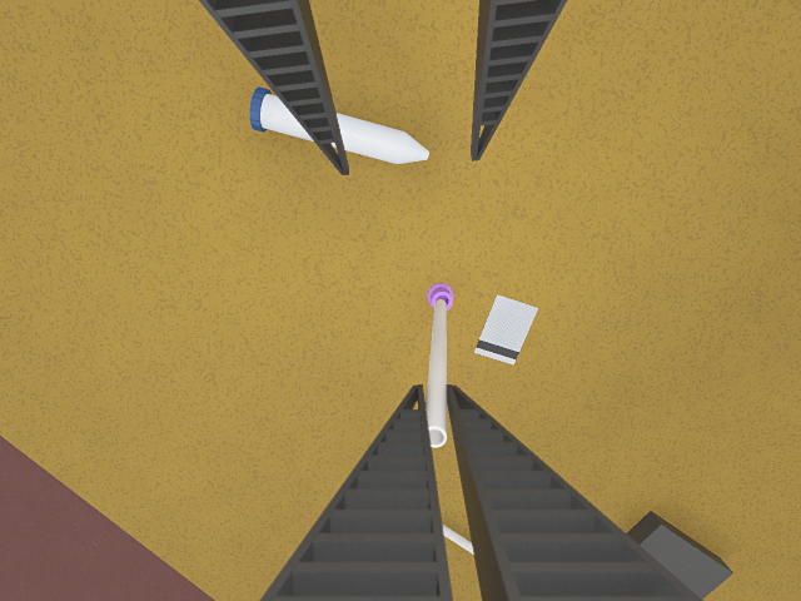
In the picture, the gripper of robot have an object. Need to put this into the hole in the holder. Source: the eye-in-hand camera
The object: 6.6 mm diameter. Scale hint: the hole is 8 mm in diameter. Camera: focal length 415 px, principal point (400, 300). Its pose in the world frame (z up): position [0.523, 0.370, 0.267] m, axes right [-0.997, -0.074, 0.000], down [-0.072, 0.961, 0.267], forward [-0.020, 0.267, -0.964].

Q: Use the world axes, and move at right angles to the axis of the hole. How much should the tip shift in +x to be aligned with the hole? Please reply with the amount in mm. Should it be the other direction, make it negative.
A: -3.7
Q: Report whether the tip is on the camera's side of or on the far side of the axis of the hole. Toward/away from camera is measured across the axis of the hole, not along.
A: camera's side
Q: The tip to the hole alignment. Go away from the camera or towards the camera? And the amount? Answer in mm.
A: away, 5.3 mm
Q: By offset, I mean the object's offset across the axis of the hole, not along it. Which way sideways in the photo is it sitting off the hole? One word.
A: left
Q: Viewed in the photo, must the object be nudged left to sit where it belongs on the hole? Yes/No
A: No
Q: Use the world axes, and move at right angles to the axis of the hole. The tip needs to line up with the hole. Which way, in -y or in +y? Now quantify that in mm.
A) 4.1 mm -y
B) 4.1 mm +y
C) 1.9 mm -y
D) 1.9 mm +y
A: B
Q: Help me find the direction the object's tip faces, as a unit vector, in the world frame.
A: [-0.10, -0.01, -0.99]
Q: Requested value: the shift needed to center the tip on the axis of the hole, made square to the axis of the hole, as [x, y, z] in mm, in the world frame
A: [-3.7, 4.1, 0.0]
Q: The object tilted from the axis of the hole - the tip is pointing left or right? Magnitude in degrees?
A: right, 5.7°
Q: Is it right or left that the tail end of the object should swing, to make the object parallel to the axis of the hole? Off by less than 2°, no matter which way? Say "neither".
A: right
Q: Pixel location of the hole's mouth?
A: (442, 301)
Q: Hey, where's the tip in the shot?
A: (440, 304)
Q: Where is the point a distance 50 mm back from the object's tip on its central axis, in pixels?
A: (439, 335)
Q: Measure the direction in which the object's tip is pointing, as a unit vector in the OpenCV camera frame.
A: [0.10, -0.27, 0.96]
